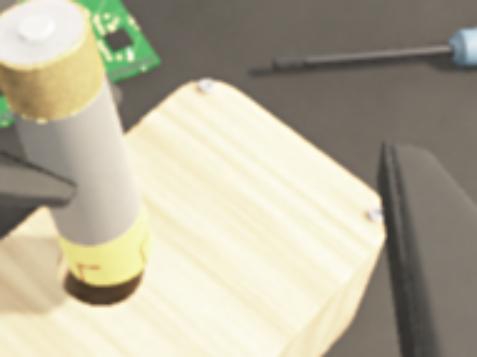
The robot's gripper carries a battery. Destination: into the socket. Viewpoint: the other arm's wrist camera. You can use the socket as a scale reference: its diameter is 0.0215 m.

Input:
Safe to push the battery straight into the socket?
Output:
Not yet. Tilt the battery's top 13 degrees right and 10 degrees closer to the camera, pivoting on its leading end. Shift the battery 2.1 mm left and 1.0 mm farther from the camera. Then push it straight in.
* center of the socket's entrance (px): [101, 267]
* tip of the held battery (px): [110, 249]
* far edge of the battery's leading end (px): [112, 215]
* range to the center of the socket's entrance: 29.8 cm
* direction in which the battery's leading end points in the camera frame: [0.19, 0.72, 0.66]
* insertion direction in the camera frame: [-0.05, 0.61, 0.79]
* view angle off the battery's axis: 40 degrees
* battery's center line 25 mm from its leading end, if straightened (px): [112, 193]
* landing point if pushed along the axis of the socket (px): [109, 271]
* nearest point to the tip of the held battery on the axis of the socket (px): [101, 245]
